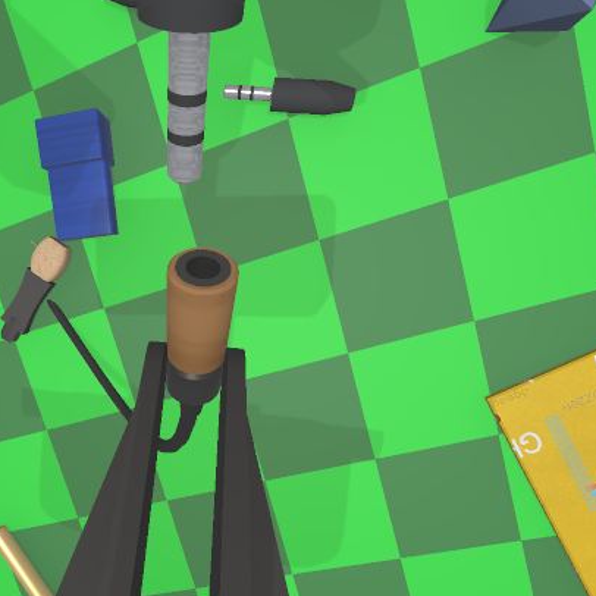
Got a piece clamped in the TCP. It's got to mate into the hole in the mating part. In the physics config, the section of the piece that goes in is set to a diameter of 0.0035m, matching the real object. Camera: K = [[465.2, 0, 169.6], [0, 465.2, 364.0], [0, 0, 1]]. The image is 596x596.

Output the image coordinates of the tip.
[184, 178]
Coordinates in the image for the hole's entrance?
[203, 267]
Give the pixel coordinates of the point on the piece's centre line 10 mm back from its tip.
[188, 70]
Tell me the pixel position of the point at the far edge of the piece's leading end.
[184, 171]
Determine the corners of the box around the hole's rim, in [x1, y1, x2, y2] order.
[185, 256, 220, 279]
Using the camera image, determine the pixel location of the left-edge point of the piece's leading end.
[172, 177]
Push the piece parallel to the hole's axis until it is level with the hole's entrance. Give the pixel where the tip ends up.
[181, 252]
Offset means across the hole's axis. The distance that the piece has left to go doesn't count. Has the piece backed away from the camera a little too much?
Yes
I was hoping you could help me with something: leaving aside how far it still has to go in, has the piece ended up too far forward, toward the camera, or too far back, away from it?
back
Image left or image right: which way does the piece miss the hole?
Image left
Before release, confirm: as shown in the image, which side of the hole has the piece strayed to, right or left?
Left
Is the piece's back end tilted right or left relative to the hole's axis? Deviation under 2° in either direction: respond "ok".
ok
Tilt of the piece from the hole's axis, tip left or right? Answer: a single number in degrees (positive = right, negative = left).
0
